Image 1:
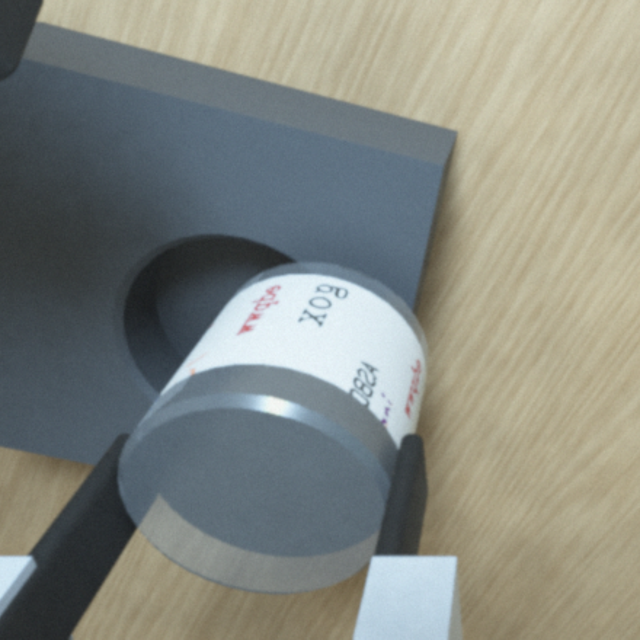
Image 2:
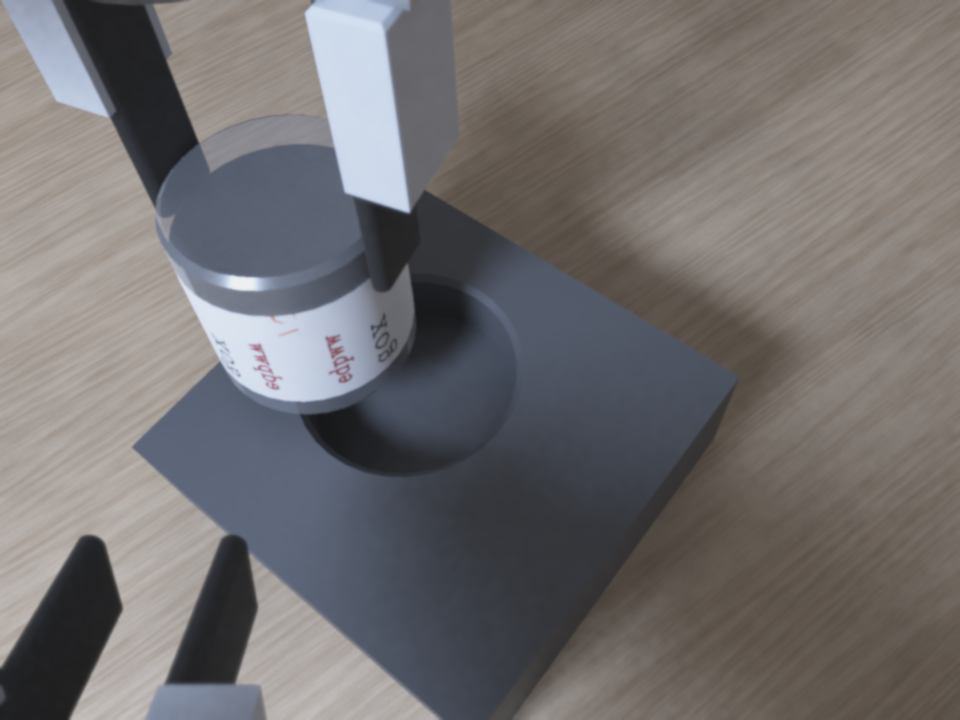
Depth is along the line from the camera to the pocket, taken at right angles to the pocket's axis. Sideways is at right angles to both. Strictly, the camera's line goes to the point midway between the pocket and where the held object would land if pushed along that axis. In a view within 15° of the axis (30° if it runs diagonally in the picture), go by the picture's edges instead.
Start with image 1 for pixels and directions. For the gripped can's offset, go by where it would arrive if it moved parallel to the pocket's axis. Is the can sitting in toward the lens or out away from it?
in

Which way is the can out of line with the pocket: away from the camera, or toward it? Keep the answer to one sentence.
It is out of line toward the camera.

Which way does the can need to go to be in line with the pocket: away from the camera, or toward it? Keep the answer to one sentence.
It needs to go away from the camera.

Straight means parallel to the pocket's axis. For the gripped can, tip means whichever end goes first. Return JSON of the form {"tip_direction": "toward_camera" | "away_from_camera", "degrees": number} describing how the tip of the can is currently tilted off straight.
{"tip_direction": "toward_camera", "degrees": 4}

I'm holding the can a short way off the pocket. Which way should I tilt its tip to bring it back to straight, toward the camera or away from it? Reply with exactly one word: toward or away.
away

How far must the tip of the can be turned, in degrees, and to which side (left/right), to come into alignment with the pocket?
3 degrees, right

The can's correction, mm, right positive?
-23 mm
